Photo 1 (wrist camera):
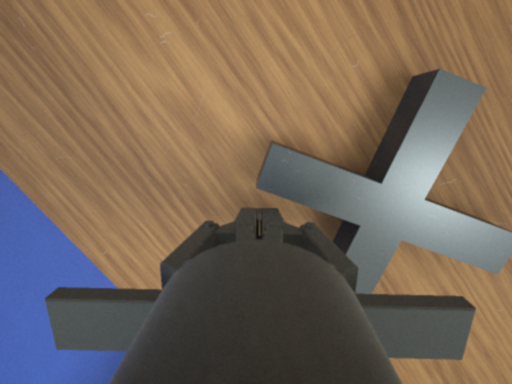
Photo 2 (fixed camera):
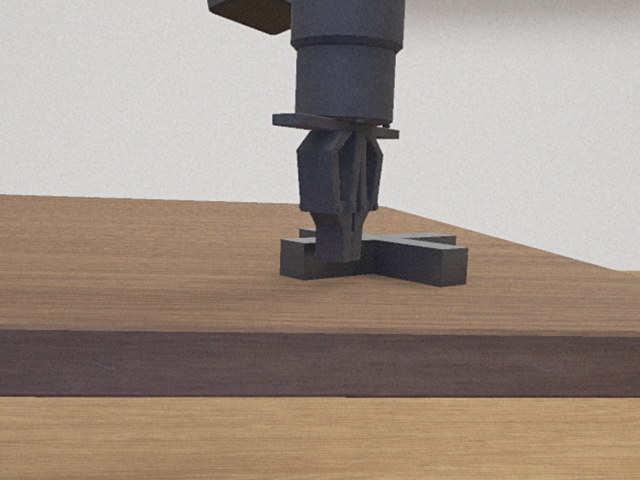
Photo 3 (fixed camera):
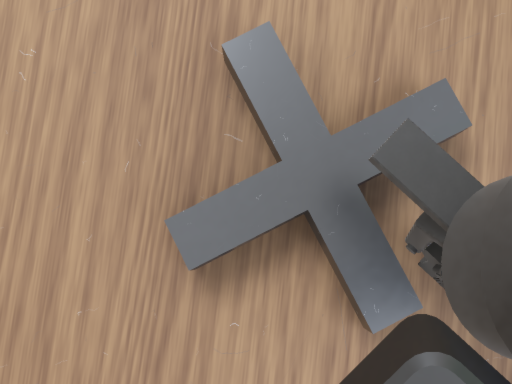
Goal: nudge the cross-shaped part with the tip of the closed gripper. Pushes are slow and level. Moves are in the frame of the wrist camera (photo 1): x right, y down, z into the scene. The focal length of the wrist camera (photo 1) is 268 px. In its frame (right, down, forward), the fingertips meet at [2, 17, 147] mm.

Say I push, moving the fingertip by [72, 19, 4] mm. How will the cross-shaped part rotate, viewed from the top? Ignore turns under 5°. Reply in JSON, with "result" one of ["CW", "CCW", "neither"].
{"result": "CCW"}

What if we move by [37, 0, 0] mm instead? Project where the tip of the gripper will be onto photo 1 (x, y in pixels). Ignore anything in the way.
[327, 223]
